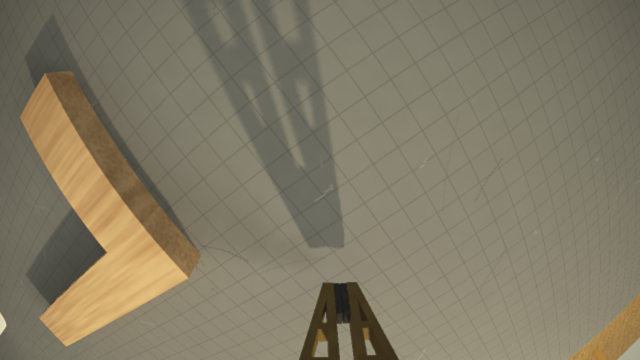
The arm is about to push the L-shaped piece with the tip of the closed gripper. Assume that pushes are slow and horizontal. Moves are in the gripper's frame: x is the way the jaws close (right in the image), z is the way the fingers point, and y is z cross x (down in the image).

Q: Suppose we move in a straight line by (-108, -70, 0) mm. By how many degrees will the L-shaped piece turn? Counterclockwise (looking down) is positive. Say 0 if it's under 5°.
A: 10

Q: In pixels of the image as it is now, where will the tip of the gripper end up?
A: (70, 120)

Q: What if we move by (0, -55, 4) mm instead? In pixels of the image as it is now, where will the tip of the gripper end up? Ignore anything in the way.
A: (344, 149)

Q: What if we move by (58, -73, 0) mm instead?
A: (507, 107)
